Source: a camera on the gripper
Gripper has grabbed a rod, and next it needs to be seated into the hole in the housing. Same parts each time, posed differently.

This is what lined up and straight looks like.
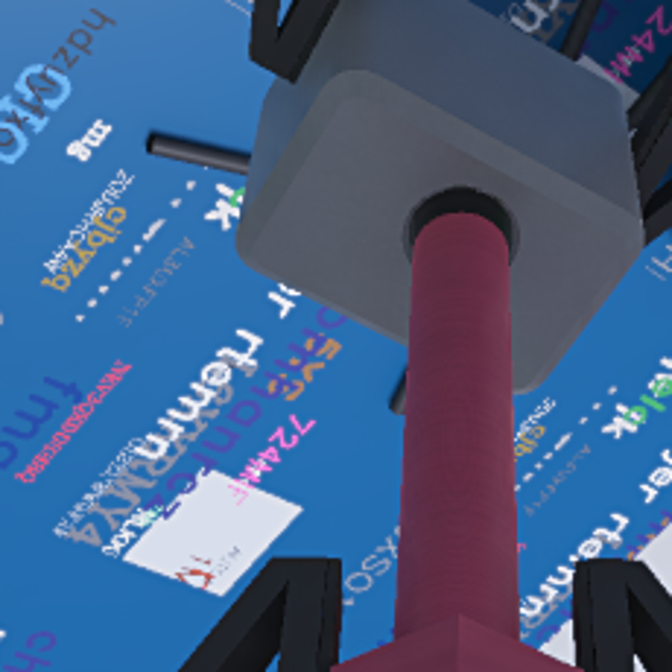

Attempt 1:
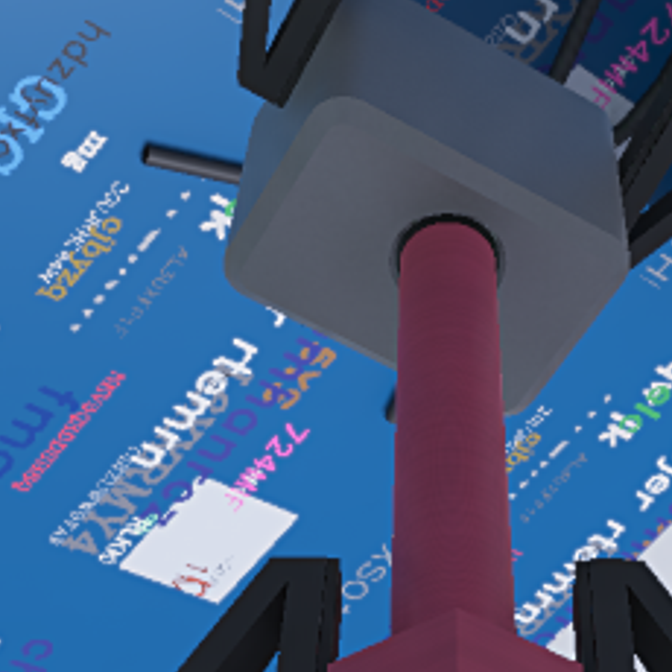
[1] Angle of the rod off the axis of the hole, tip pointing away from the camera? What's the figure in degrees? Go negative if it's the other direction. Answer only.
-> 1
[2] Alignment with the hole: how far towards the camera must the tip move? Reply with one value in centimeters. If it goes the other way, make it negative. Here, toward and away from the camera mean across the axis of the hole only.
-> -0.16
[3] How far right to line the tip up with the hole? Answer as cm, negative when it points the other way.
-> 0.00

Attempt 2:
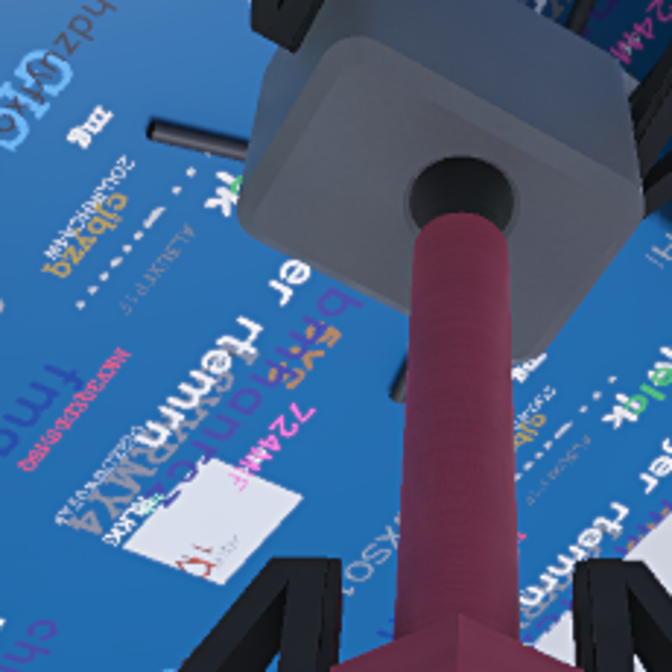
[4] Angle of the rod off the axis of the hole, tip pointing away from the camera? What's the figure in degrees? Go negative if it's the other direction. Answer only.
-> 0
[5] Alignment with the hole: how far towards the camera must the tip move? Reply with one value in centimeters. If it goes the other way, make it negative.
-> 0.26
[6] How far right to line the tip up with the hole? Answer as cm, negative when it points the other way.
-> 0.00

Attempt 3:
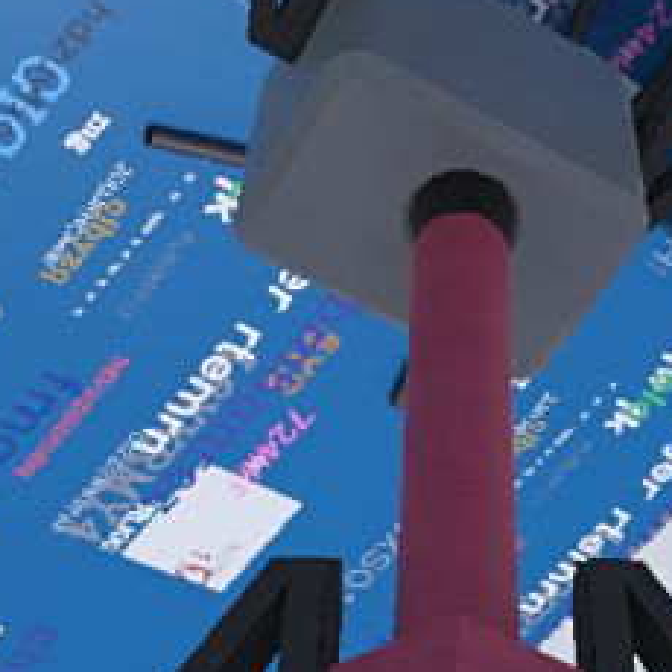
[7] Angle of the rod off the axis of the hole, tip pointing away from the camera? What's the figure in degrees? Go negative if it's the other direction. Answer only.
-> 0
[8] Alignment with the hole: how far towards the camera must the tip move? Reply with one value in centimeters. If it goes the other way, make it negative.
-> 0.28
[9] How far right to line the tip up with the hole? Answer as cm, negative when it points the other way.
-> 0.01

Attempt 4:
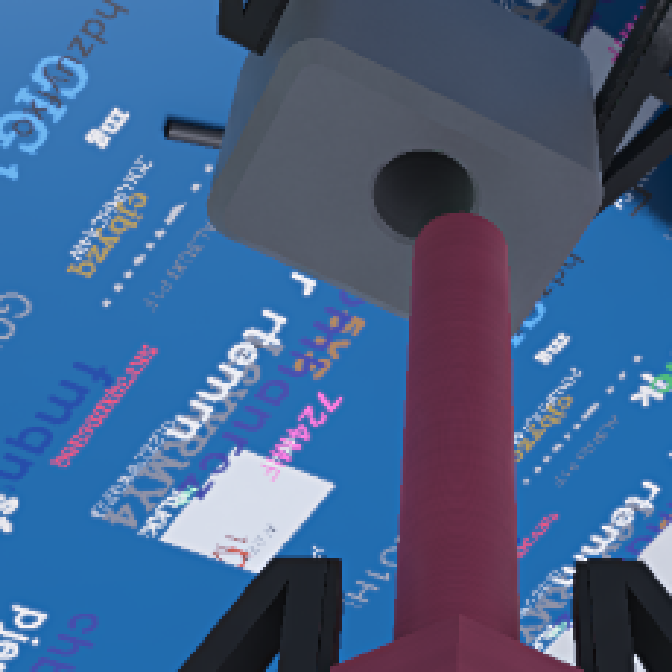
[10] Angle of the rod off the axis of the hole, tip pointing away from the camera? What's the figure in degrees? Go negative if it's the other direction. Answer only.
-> 1
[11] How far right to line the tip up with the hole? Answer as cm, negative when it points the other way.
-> -0.43

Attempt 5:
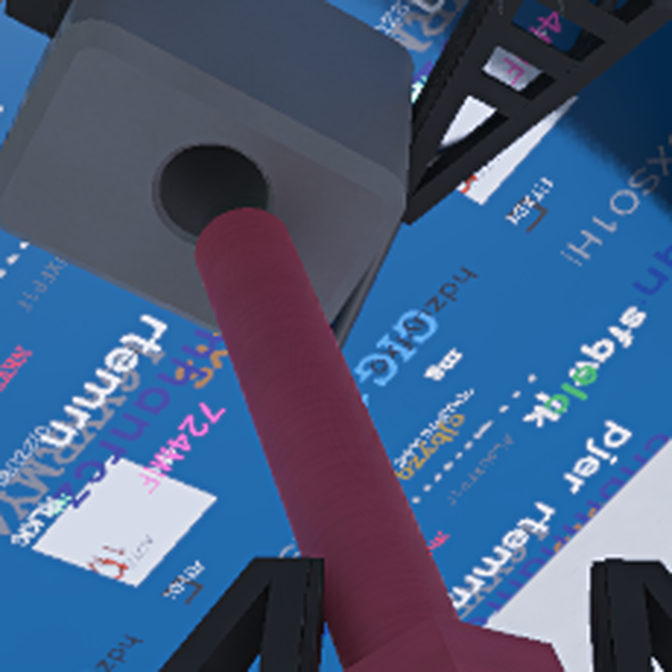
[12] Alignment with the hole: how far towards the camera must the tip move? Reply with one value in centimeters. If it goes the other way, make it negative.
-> 0.40
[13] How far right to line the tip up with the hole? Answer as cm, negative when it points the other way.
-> -0.42

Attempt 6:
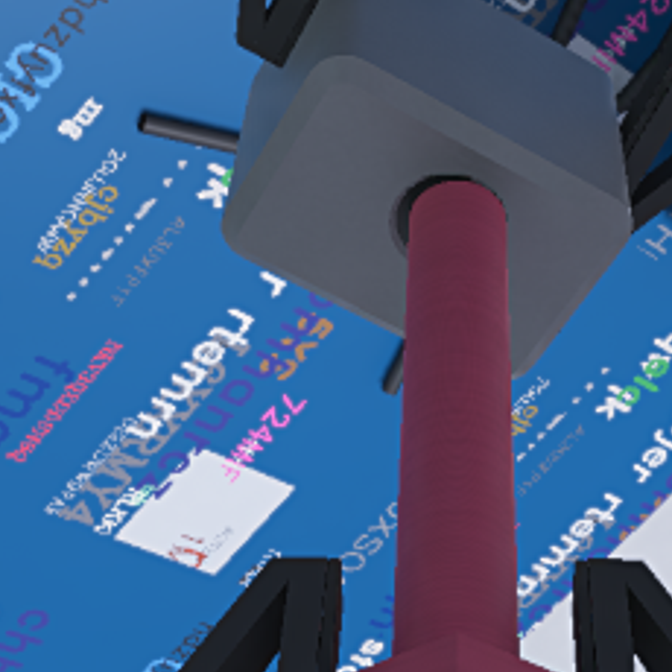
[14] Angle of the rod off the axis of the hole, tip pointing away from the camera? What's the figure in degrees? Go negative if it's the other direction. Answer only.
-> -3
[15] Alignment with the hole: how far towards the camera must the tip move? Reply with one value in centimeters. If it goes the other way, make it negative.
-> -0.25
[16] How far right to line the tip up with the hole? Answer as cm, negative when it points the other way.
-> -0.10

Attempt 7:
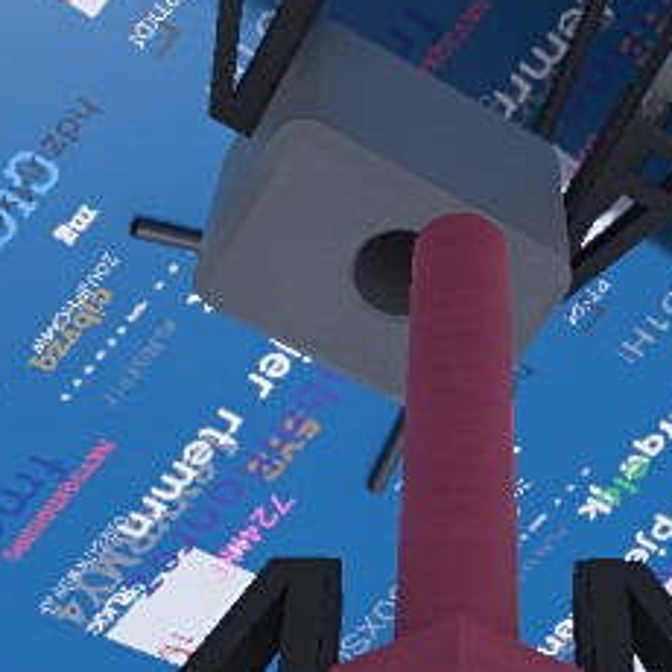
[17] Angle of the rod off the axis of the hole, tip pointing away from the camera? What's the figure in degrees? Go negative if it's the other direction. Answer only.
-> -3
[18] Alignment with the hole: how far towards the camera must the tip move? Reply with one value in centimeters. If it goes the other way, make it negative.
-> -1.15
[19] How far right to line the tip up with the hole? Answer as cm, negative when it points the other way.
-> -0.66
